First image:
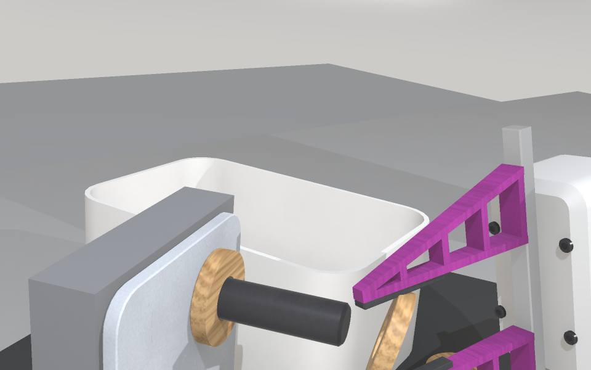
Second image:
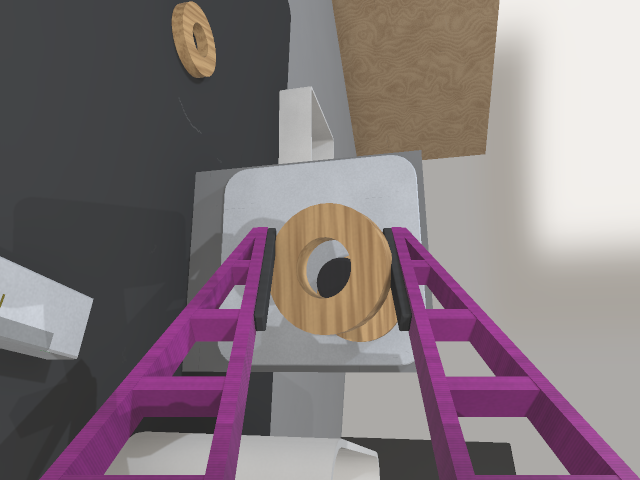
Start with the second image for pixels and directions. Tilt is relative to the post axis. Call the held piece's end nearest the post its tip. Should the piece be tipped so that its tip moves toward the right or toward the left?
Its tip should move toward the left.

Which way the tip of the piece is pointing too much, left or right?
It points too much to the right.

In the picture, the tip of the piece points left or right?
right

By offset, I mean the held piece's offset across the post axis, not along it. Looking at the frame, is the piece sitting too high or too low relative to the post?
Too high

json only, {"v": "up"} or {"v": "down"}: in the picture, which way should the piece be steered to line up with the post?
{"v": "down"}

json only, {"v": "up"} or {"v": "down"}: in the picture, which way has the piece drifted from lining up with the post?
{"v": "up"}

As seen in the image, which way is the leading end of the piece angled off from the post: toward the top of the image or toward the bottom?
top

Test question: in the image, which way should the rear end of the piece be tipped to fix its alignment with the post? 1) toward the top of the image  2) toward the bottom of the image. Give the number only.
1
